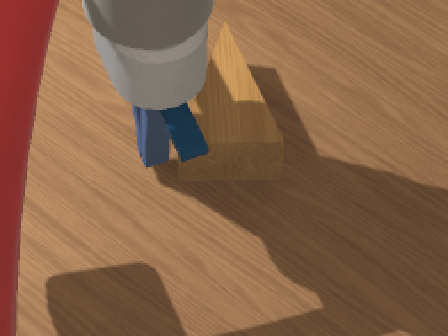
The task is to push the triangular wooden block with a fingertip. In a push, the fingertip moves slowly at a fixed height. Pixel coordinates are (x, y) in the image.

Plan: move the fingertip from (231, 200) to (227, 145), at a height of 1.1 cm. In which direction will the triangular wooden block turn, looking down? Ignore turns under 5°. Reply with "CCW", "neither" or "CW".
neither

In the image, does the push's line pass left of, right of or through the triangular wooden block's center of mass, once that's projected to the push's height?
Through it

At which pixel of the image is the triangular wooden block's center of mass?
(228, 120)

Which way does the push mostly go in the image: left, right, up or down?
up
